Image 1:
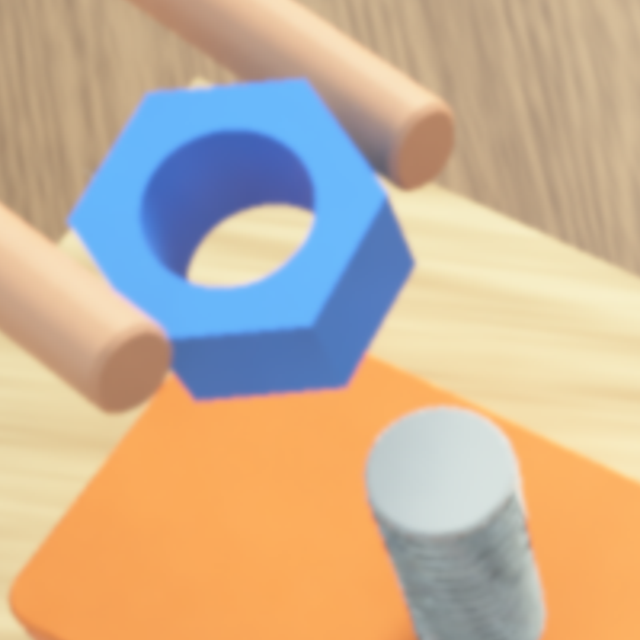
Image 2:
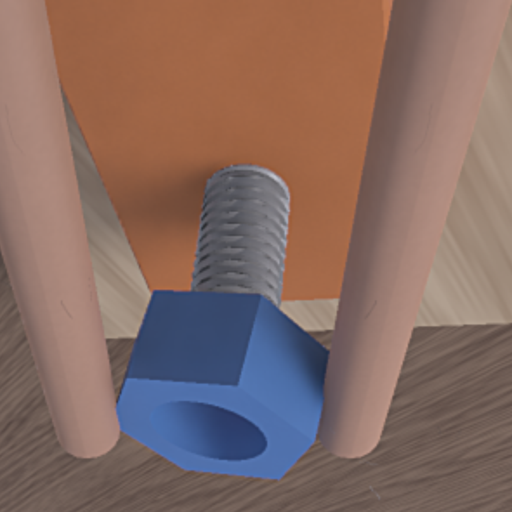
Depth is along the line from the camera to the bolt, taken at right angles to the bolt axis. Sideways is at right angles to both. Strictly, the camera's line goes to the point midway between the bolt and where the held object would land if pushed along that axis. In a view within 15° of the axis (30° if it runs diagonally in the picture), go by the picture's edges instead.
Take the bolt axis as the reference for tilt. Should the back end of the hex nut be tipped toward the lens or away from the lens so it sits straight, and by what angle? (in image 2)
Toward the lens, 3.1°
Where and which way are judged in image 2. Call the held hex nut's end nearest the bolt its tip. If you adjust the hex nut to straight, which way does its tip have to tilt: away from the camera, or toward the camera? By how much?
Away from the camera, 3.1 degrees
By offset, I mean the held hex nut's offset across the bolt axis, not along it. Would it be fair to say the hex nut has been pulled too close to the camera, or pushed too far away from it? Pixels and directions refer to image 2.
pulled
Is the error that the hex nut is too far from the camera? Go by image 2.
No
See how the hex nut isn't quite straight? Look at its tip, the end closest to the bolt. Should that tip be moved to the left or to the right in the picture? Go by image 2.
Left
